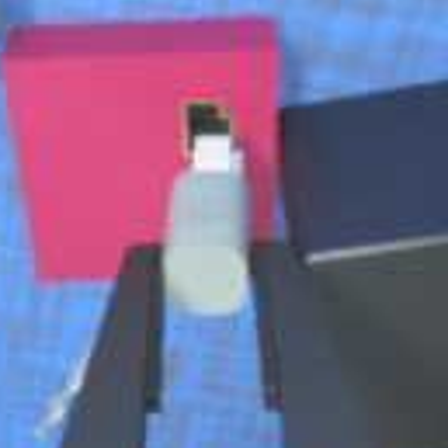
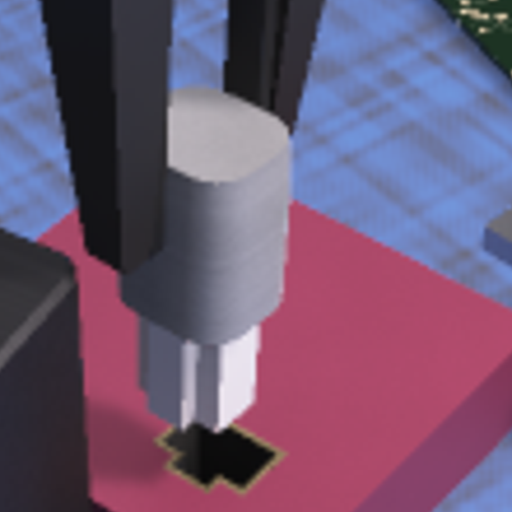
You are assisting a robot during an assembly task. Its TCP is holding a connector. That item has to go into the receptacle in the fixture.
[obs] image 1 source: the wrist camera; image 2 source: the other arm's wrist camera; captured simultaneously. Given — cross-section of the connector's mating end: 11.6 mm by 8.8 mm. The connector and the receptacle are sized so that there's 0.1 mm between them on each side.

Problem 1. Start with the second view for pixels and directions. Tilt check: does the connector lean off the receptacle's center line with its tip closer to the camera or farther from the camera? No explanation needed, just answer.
closer
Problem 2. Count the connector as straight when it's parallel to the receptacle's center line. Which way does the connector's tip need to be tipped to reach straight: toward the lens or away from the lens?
Away from the lens, by 3°.
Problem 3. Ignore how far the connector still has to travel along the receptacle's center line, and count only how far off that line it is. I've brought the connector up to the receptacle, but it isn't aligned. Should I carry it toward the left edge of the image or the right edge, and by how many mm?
The right edge, 2.8 mm
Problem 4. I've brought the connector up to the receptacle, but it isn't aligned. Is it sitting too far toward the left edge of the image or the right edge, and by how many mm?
The left edge, 2.8 mm
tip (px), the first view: [214, 160]
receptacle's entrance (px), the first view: [203, 128]
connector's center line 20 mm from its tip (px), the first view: [209, 220]
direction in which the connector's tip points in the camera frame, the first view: [0.09, -0.56, 0.83]
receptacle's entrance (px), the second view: [219, 448]
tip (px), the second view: [194, 396]
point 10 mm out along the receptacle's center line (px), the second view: [219, 388]
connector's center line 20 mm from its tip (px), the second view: [201, 259]
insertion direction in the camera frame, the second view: [0.04, 0.68, 0.73]
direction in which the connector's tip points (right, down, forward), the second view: [0.00, 0.72, 0.69]
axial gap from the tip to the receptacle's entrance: 9.0 mm
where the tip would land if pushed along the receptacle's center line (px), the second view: [195, 450]
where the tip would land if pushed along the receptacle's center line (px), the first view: [212, 136]
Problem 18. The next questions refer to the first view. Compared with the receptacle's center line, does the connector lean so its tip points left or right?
right
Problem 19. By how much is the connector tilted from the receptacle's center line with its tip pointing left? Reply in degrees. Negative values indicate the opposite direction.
-4
